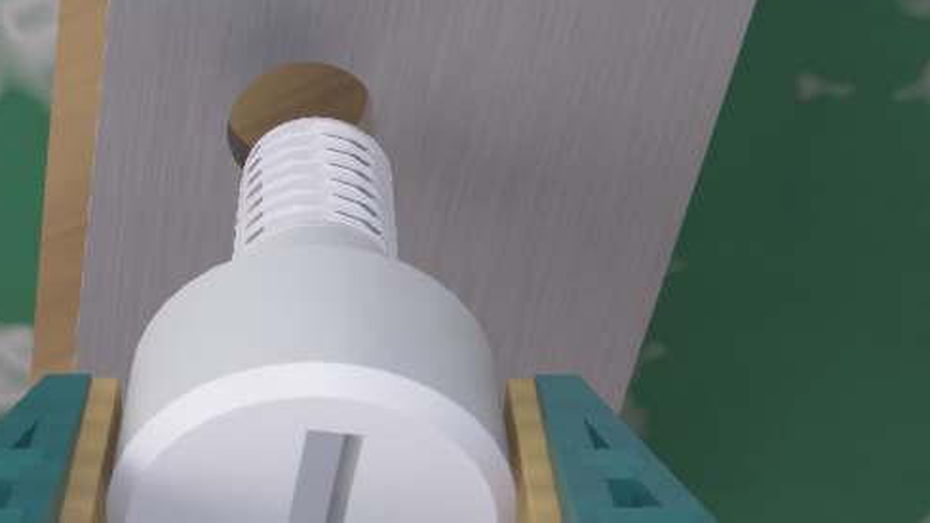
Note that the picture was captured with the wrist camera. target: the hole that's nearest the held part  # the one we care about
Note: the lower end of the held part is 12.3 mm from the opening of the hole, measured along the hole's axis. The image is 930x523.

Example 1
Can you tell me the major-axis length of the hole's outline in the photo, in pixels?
152
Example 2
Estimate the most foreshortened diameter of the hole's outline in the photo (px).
128
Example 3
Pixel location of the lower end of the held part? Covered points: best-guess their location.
[316, 177]
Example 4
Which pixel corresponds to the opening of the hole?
[303, 128]
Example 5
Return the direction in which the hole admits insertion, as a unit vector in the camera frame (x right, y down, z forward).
[-0.15, -0.44, 0.88]
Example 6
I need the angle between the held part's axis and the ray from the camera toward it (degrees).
34
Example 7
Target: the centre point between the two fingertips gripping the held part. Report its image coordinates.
[313, 411]
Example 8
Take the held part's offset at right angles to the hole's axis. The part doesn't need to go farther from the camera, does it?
Yes, it does.
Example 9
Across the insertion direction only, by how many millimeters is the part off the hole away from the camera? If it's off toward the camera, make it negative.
-1.5 mm
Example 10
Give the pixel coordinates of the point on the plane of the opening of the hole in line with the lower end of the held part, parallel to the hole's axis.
[303, 117]
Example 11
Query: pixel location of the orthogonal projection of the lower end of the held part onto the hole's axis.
[315, 189]
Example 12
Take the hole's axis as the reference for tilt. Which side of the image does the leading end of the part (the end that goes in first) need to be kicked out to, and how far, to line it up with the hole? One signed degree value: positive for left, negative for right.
7°
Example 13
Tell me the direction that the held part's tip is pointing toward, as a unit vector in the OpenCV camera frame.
[-0.03, -0.46, 0.89]
